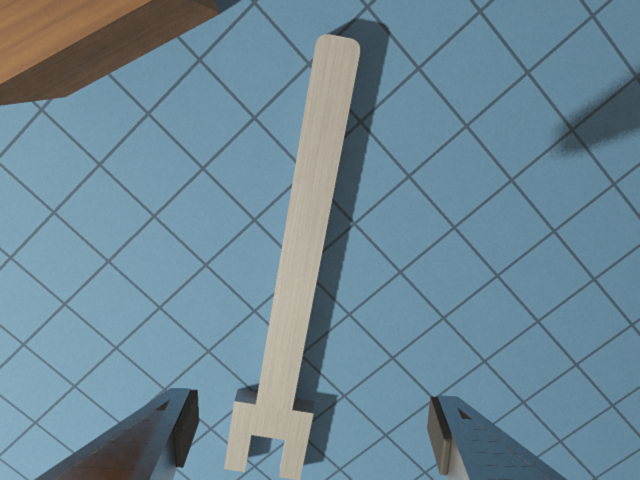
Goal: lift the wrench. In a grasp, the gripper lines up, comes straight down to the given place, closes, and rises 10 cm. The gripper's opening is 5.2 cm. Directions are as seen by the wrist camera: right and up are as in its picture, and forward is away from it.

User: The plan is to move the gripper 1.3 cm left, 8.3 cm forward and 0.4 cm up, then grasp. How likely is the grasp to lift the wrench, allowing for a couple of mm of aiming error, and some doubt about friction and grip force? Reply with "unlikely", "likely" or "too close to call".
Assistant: too close to call
